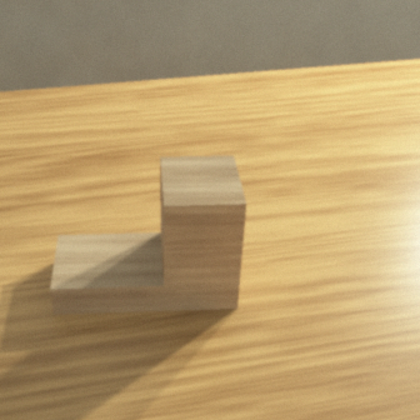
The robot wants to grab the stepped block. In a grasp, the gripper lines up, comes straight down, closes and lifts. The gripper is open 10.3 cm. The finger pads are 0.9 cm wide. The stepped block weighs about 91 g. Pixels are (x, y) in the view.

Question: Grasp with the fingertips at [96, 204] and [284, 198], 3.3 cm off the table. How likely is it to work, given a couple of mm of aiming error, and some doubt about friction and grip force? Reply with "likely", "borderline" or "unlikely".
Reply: borderline
